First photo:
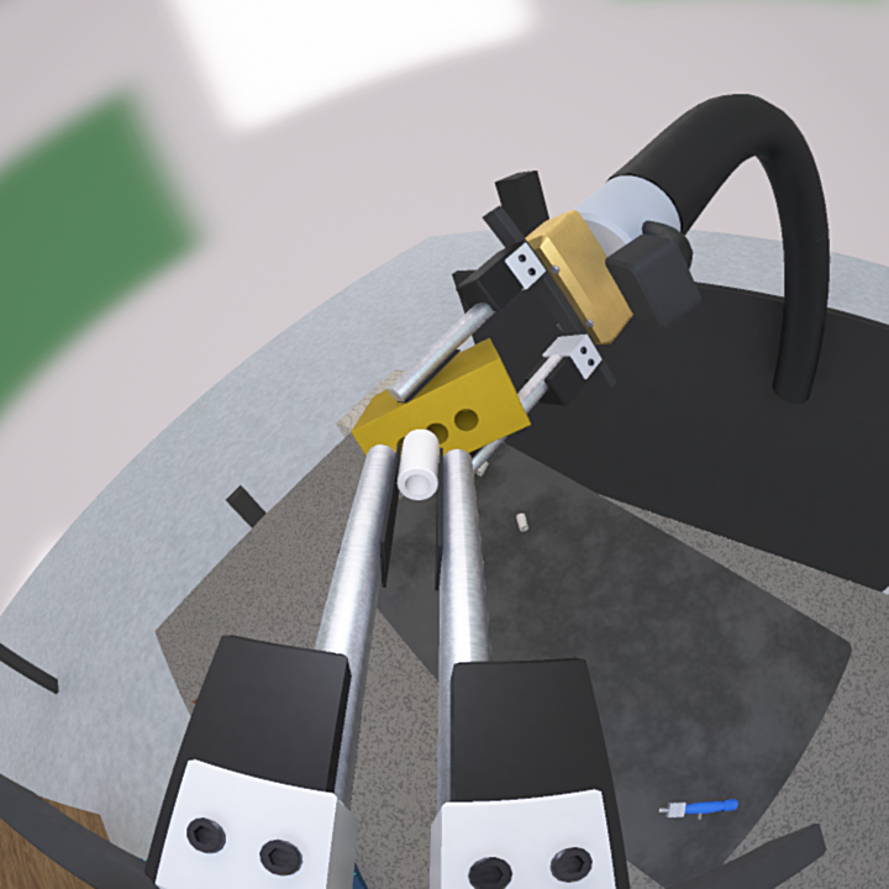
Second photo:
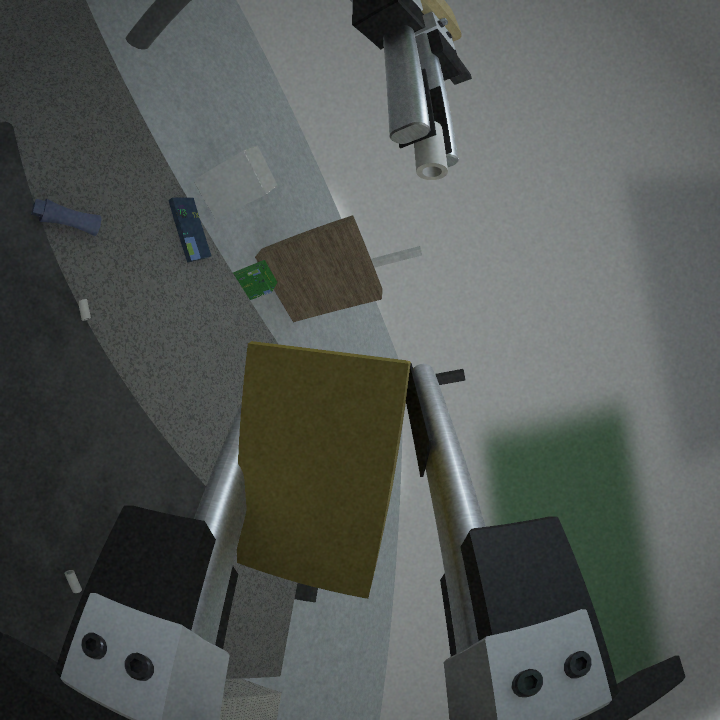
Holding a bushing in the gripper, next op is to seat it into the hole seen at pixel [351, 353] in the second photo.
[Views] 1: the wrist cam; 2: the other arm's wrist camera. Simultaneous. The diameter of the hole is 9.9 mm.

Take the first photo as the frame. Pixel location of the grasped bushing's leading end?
(421, 445)
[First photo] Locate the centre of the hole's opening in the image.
(436, 434)
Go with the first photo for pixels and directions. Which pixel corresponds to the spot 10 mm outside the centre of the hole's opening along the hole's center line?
(435, 444)
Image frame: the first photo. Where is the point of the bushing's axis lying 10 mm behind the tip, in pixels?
(419, 465)
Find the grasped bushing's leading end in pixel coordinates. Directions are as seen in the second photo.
(432, 171)
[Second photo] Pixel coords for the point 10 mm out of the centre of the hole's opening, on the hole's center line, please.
(355, 320)
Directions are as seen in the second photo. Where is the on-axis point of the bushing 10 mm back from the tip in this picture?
(429, 147)
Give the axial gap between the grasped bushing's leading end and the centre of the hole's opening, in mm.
57.2
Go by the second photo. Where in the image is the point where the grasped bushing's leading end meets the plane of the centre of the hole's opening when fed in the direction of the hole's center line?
(415, 361)
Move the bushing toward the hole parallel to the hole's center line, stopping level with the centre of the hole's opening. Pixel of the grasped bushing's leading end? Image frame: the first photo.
(432, 387)
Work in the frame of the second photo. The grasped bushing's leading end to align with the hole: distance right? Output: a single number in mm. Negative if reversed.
-18.1
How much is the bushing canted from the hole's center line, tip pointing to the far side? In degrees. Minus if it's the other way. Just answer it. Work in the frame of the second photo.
-2
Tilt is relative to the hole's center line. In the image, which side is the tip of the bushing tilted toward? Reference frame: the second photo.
Right
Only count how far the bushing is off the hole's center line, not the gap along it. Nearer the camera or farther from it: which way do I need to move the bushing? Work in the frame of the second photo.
Farther from it.
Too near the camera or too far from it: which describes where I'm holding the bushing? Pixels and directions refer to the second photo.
Too near the camera.
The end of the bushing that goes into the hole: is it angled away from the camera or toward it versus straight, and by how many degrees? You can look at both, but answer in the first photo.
Toward the camera, 6°
